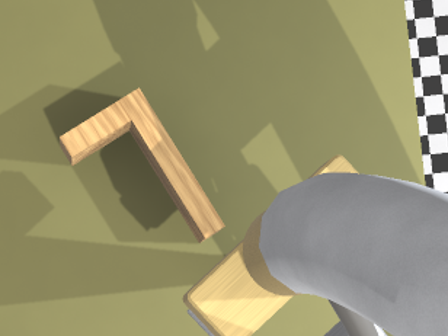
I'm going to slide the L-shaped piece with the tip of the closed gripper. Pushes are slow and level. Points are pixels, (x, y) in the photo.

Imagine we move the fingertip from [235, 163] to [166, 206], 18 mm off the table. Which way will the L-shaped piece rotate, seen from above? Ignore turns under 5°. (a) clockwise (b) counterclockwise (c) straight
a
